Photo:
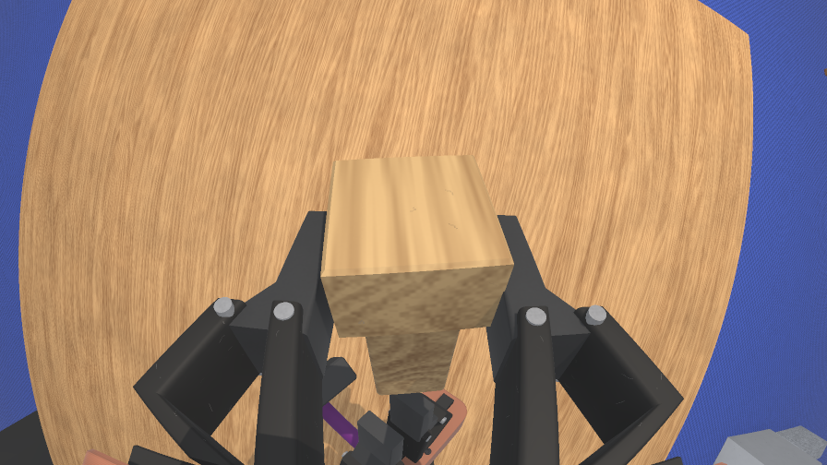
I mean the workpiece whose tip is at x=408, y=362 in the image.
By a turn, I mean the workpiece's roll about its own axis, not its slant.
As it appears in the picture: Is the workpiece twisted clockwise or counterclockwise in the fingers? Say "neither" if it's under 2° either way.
Counterclockwise
